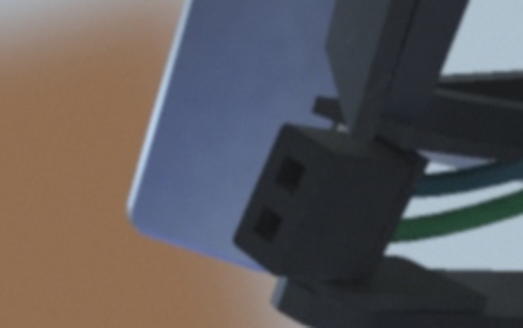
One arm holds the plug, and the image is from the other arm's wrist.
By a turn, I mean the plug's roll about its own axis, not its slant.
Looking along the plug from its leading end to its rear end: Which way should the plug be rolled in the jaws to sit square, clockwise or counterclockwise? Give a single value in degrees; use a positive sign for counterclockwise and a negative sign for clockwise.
+7.5
